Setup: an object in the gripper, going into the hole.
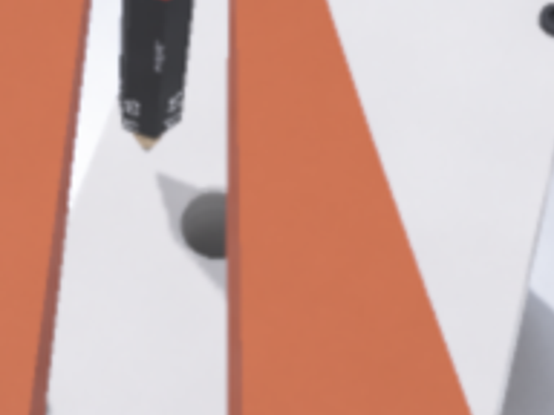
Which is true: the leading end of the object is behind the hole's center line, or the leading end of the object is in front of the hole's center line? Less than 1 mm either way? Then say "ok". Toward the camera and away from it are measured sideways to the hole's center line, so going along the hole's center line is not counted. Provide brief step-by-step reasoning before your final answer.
Leading end at (146, 148), hole at (216, 223)
Gap along the axis ≈ 4.7 mm
Pushed straight in, it lands at (145, 161)
Its miss has a component of 55.1 px away from the viewer
Scale that way ≈ 5.94 px/mm
Offset = 55.1 / 5.94 = 9.3 mm
Final answer: Behind

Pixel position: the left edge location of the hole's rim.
(180, 220)

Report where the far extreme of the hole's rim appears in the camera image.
(218, 189)

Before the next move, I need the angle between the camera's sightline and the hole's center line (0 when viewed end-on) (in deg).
22°

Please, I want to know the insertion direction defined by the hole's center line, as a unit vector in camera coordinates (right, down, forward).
[-0.06, 0.59, 0.81]

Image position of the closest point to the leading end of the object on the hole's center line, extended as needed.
(217, 211)

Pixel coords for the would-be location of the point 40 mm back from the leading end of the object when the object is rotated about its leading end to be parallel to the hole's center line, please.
(152, 25)
